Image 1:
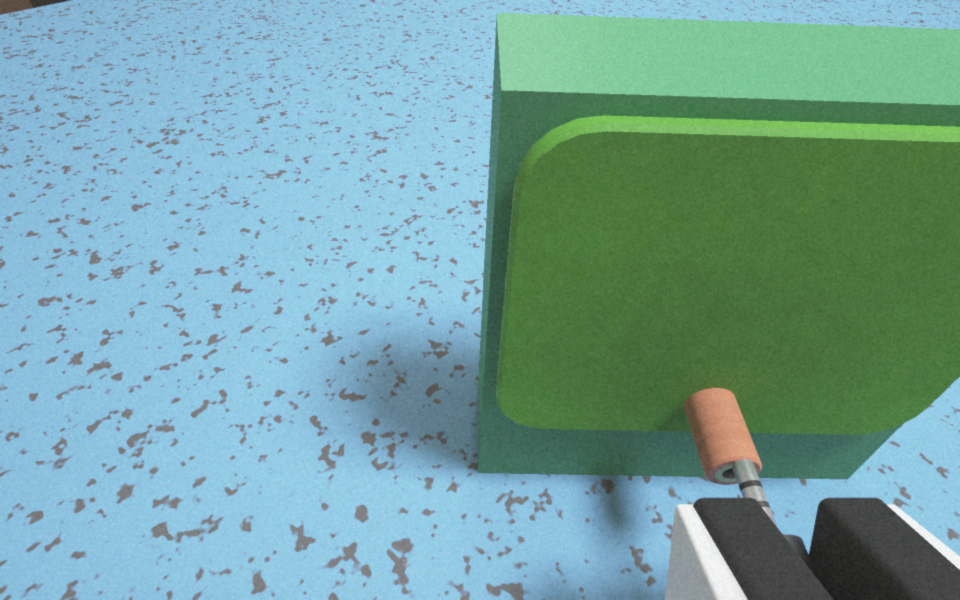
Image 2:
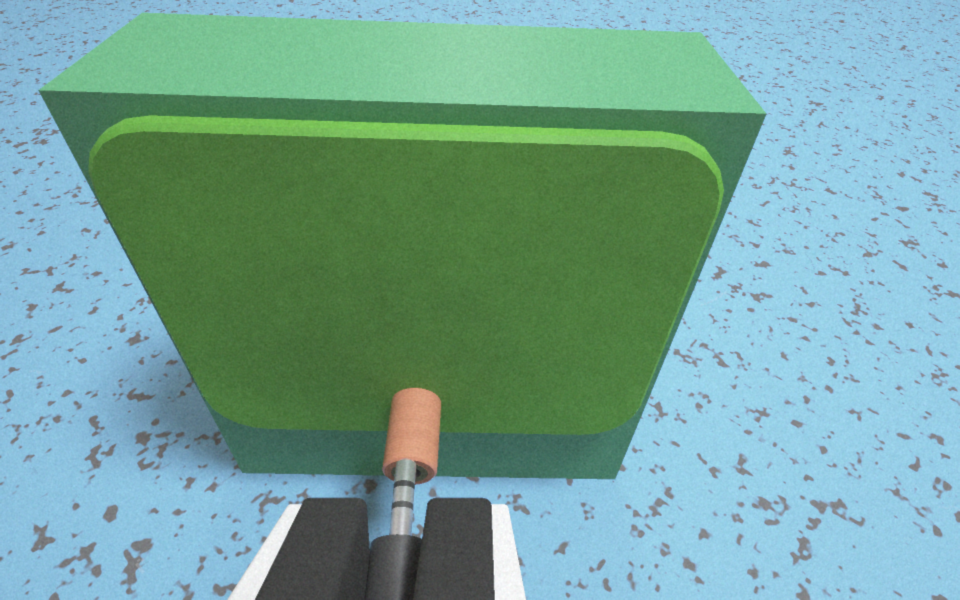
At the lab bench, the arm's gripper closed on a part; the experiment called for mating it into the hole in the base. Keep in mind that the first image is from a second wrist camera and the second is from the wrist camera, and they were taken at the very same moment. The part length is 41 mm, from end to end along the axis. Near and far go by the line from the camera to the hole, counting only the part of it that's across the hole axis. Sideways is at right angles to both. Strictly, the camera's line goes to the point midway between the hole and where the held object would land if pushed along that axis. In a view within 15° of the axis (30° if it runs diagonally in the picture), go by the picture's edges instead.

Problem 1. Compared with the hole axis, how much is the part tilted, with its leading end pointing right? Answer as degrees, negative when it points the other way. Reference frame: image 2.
-1
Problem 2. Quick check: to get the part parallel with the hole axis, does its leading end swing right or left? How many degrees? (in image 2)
1° right
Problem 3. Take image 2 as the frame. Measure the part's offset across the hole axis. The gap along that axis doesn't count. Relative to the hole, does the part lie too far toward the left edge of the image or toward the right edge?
It lies too far toward the left edge.
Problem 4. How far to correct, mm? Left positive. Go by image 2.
-0.8 mm
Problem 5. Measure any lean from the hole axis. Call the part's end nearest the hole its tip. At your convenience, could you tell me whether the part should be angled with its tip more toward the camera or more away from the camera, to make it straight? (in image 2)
Away
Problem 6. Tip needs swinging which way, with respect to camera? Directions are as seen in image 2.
Away from the camera.
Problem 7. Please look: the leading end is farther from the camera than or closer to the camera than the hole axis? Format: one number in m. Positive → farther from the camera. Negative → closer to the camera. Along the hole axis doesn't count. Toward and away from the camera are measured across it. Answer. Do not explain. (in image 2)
-0.0042
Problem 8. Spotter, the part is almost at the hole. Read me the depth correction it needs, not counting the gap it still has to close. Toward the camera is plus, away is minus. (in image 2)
-4.2 mm
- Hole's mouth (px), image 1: [733, 472]
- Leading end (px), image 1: [741, 461]
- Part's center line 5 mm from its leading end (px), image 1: [751, 489]
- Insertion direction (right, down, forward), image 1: [0.00, -0.70, 0.72]
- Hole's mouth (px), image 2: [409, 472]
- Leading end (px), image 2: [406, 461]
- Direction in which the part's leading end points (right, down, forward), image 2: [-0.02, -0.73, 0.69]
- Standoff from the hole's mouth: 0.0002 m
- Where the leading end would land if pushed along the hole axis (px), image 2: [406, 460]
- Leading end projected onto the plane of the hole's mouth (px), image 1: [740, 460]
